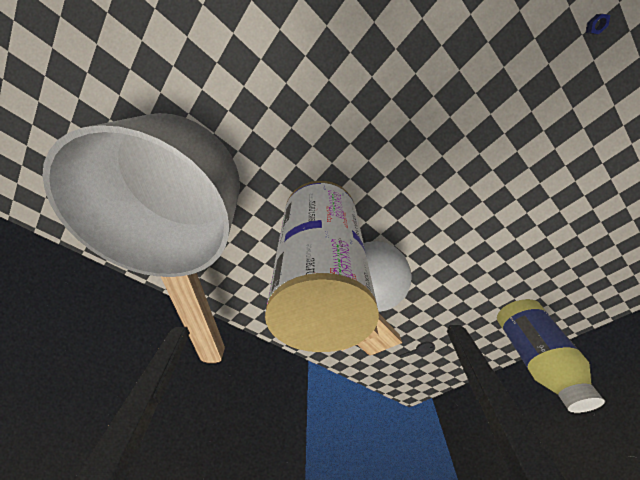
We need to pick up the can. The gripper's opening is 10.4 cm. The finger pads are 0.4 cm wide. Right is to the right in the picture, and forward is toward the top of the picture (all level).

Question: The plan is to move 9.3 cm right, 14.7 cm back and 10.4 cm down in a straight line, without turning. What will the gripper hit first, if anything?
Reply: The can
